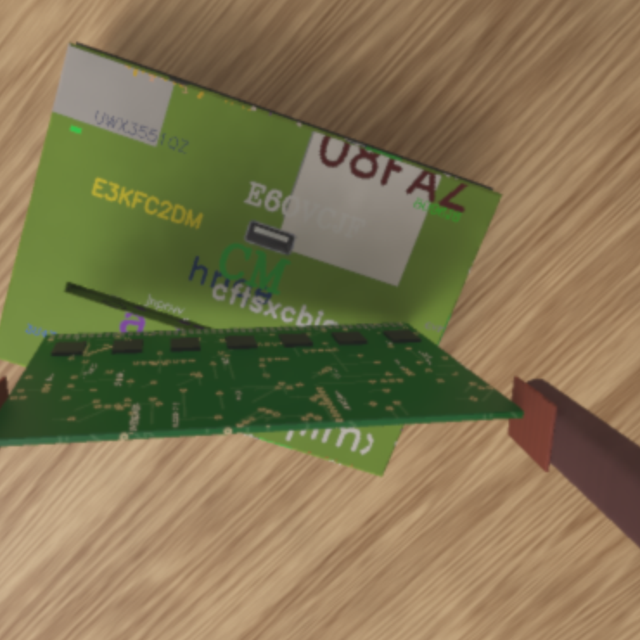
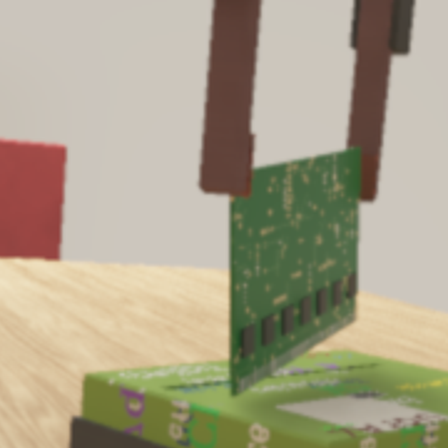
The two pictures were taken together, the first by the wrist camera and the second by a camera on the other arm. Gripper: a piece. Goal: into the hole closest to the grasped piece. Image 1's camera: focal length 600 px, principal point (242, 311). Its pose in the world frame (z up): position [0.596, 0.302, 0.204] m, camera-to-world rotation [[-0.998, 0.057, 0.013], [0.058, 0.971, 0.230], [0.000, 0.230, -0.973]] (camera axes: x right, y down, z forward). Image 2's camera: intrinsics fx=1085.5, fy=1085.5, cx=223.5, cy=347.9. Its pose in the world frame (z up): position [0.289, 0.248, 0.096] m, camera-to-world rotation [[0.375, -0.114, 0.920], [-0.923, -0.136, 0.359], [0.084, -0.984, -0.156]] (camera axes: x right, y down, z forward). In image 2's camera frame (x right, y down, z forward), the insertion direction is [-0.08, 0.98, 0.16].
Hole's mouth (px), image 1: (235, 340)
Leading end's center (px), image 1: (232, 330)
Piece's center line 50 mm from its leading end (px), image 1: (260, 407)
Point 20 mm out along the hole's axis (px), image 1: (234, 362)
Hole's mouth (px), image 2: (283, 375)
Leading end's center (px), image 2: (301, 354)
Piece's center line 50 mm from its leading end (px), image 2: (303, 188)
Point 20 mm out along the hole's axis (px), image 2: (289, 310)
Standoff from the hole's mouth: 7 mm
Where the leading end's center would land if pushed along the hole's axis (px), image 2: (299, 377)
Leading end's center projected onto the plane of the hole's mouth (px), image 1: (233, 324)
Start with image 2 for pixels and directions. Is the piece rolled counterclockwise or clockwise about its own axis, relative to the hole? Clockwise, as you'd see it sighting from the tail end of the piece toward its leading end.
Counterclockwise
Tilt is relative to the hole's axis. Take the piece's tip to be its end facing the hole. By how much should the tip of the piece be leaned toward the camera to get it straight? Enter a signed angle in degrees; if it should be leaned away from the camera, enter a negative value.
6°
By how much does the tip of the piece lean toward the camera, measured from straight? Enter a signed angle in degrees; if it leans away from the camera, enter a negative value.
-6°
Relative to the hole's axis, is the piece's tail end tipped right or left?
Left
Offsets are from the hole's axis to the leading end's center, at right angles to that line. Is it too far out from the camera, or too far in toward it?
Too far in toward the camera, 1 mm.
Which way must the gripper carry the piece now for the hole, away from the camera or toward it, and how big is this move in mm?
Away from the camera, 1 mm.
